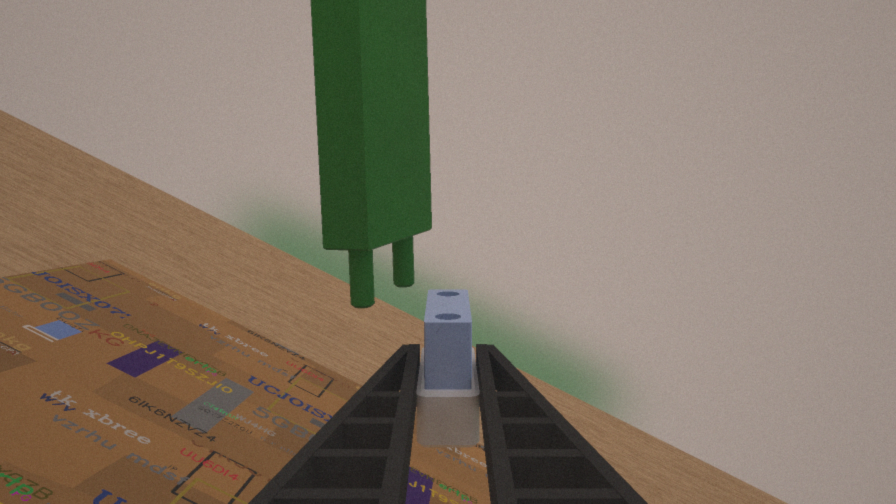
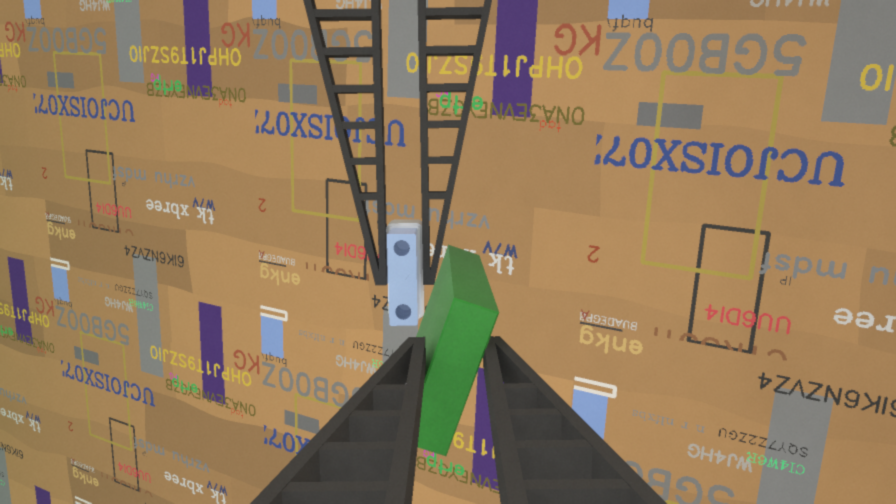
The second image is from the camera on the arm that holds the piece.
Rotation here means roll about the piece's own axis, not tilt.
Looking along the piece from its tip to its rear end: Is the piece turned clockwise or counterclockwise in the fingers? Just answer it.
counterclockwise

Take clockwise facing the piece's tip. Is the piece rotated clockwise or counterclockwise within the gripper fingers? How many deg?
20 degrees counterclockwise

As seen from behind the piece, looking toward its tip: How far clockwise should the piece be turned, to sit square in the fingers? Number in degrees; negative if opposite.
-20
